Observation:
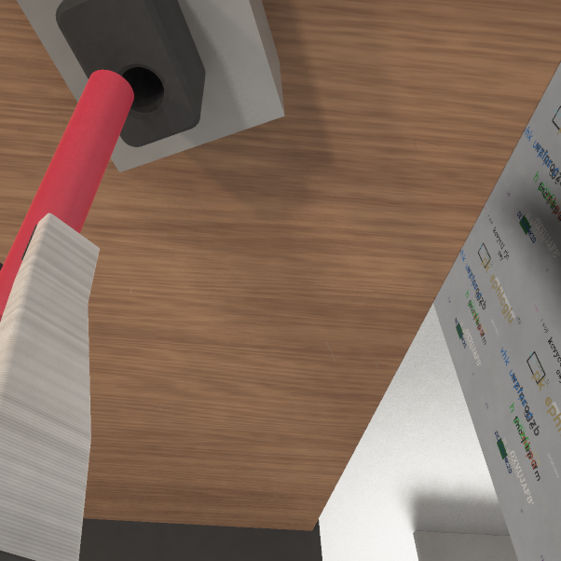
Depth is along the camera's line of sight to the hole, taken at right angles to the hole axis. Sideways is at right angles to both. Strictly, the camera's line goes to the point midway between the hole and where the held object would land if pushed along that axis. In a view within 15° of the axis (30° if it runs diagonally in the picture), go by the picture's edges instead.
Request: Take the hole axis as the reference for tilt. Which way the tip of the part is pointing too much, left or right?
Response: It points too much to the right.
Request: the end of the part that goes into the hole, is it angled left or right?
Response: right
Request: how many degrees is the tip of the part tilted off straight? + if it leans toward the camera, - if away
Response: +20°
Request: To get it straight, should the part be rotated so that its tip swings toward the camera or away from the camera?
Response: Away from the camera
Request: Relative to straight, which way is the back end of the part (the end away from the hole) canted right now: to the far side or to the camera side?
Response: Far side
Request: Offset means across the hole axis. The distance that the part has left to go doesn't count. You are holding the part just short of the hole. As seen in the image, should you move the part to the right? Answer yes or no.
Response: Yes
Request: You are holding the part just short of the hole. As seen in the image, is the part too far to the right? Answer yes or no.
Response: No
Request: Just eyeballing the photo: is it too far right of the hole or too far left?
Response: It's too far left.
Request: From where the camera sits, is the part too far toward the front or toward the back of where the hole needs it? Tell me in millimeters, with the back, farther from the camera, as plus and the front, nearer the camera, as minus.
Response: -2.7 mm
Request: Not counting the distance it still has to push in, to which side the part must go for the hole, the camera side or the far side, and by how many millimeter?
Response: To the far side, 2.7 mm.
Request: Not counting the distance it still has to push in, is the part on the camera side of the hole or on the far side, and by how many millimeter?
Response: On the camera side, 2.7 mm.
